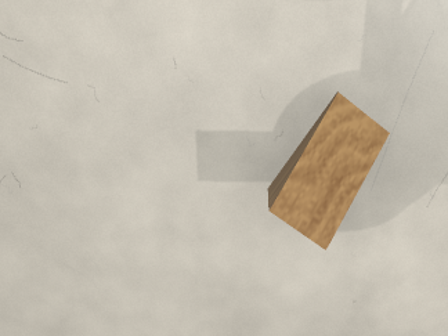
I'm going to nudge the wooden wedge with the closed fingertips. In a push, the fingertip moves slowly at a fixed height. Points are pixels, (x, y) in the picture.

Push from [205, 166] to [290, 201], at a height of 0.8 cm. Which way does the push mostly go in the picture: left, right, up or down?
right

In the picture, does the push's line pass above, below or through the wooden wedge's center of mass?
Below it

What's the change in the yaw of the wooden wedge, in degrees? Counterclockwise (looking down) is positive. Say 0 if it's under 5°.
33
